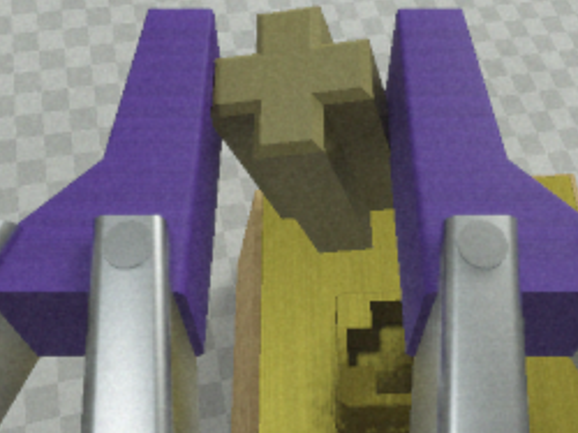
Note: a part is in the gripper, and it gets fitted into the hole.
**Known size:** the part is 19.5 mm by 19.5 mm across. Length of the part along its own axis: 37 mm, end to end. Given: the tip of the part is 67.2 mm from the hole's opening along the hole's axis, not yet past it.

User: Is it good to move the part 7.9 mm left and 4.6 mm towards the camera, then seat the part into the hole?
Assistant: Not yet. That move goes the wrong way. Swing the part's rear end 8° right and 5° away from the camera, pivoting on its tip. Shift the part 7.9 mm right and 4.6 mm towards the camera. Then guide it straight in.
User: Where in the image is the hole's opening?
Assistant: (391, 345)
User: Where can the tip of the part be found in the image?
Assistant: (344, 191)
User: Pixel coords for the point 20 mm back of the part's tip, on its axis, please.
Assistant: (317, 136)
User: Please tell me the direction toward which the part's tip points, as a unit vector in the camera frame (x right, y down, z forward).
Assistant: [0.22, 0.53, 0.82]
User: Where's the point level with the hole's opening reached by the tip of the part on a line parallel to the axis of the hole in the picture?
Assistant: (355, 323)
